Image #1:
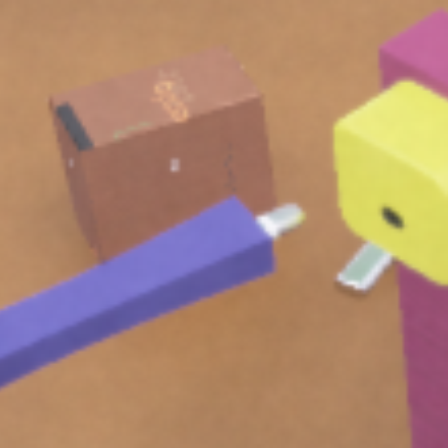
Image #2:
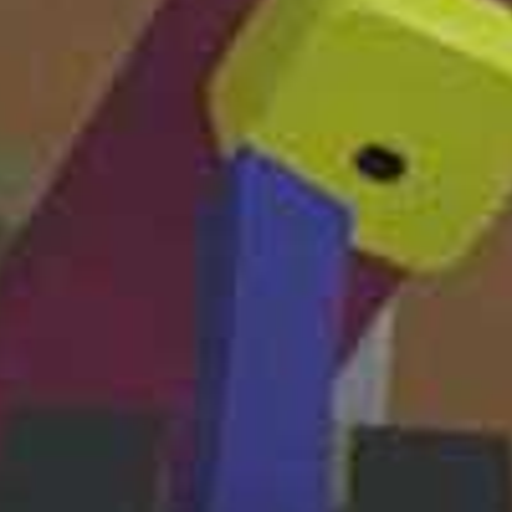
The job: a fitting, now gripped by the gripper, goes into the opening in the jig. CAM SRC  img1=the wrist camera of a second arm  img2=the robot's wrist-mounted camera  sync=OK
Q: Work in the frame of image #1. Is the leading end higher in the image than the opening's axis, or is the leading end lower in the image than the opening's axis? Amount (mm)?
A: 7.2 mm higher
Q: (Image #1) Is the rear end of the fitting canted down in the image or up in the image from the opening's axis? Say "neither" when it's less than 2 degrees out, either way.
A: Up
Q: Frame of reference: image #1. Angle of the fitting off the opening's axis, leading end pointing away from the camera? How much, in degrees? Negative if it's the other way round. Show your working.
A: If it were straight, the fitting would be seen about 62° from end-on
It's seen about 70° from end-on
Its rear end leans 70 - 62 = 8° farther from the camera, so its leading end points closer to the camera
Answer: -8
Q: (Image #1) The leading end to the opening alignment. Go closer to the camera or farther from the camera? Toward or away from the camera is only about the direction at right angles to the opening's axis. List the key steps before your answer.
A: Image #1: leading end at (299, 213), opening at (392, 217)
Image #2: leading end at (277, 167), opening at (380, 164)
Let g be the gap along the axis, d the offset away from image #1's camera, and s the offset downward in image #1
s ≈ -7.2 mm
In image #1 it looks 9.4 mm out along the axis: 0.86 g + 0.51 d + 0.01 s = 9.4
In image #2 it looks -6.9 mm across the axis (right is positive): -1.0 d - 0.01 s = -6.9
Solving: g = 6.9 mm, d = 7.0 mm
Answer: Closer
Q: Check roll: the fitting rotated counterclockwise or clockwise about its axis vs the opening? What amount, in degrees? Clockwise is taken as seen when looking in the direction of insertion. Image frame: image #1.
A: Hard to tell from this view: somewhere between 19 degrees clockwise and 10 degrees counterclockwise. I'd look again from closer, or from another side.
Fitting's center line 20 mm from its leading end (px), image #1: (160, 276)
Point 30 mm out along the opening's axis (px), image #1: (215, 341)
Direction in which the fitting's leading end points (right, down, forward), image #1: [0.78, -0.40, 0.49]
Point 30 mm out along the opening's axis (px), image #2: (470, 406)
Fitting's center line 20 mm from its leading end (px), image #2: (268, 301)
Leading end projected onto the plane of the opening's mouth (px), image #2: (263, 118)
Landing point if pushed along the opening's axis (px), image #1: (338, 187)
